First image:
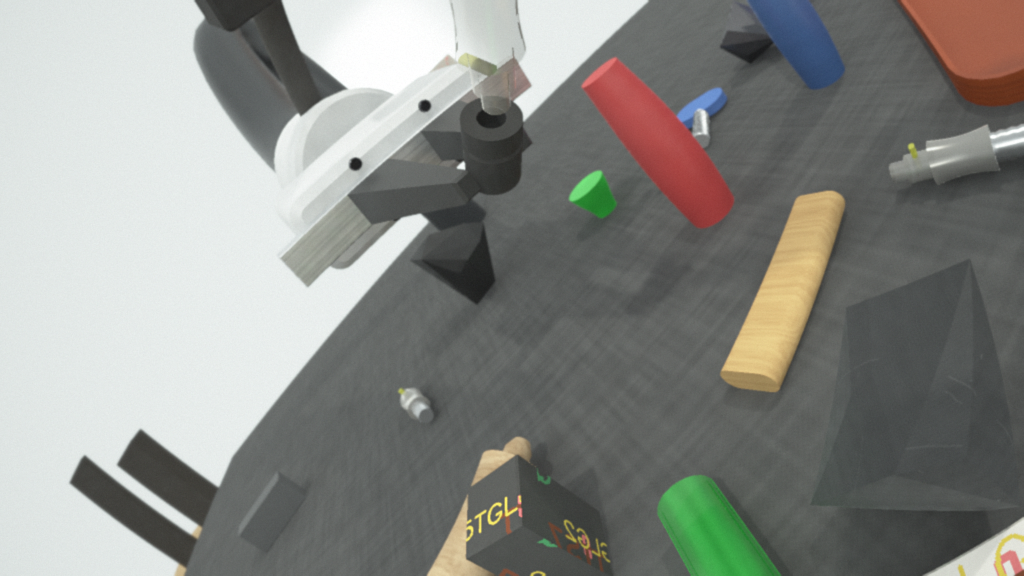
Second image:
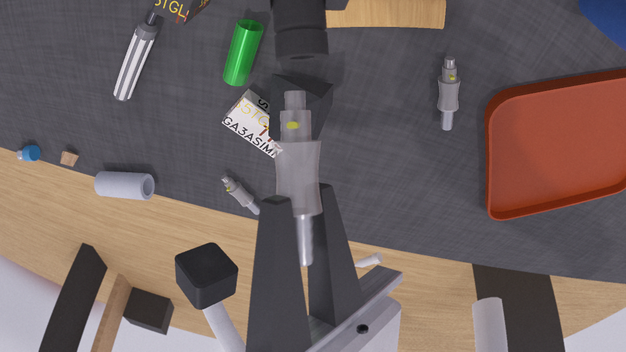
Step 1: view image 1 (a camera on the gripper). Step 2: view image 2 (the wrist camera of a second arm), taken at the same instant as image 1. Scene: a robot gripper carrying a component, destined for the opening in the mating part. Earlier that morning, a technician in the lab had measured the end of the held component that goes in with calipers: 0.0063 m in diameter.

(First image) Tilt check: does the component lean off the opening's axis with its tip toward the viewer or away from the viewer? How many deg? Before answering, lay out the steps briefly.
Tip at (496, 105)
20 mm back along its center line: (488, 34)
If it were straight, that would be at (495, 34)
The difference has a component of 0.3 px away from the viewer
At about 3.0 px/mm, that's 0.3 / 3.0 = 0.1 mm
Its rear end leans asin(0.1 / 20) = 0° that way
Answer: 0°
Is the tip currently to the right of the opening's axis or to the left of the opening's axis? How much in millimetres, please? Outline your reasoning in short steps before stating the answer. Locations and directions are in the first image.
Tip at (496, 105), opening at (491, 117)
Gap along the axis ≈ 9.5 mm
Pushed straight in, it lands at (497, 133)
Its miss has a component of 5.1 px to the right
Scale that way ≈ 4.2 px/mm
Offset = 5.1 / 4.2 = 1.2 mm
Answer: Right, 1.2 mm
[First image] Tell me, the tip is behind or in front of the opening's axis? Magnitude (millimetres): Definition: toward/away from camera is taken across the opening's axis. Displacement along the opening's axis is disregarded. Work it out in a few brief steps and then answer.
The first image: tip at (496, 105), opening at (491, 117)
The second image: tip at (294, 91), opening at (302, 57)
Let g be the gap along the axis, d the offset away from the first image's camera, and s the offset to the right in the first image
s ≈ 1.2 mm
In the first image it looks 2.7 mm out along the axis: 0.69 g + 0.72 d = 2.7
In the second image it looks 10.1 mm out along the axis: 0.99 g - 0.11 d + 0.11 s = 10.1
Solving: g = 9.5 mm, d = -5.3 mm
Answer: In front, 5.3 mm
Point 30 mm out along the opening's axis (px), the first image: (488, 17)
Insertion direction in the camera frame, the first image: [0.00, 0.40, 0.92]
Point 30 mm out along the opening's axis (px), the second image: (309, 159)
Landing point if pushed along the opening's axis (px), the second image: (292, 61)
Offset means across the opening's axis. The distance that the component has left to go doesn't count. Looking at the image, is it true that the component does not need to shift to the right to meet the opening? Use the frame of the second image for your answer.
No
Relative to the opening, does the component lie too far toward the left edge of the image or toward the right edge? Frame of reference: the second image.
It lies too far toward the left edge.
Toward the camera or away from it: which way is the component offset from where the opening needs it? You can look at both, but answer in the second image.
Away
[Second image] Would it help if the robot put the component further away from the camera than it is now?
No
